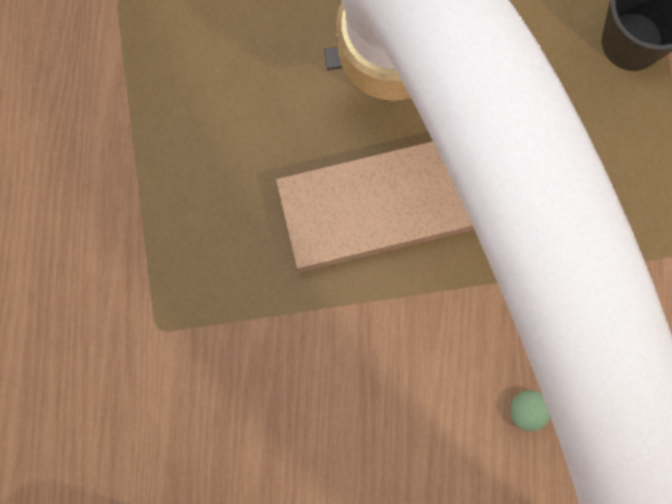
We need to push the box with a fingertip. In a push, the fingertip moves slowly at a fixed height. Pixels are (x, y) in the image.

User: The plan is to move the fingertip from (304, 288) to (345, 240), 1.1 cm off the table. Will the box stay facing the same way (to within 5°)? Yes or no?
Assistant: No
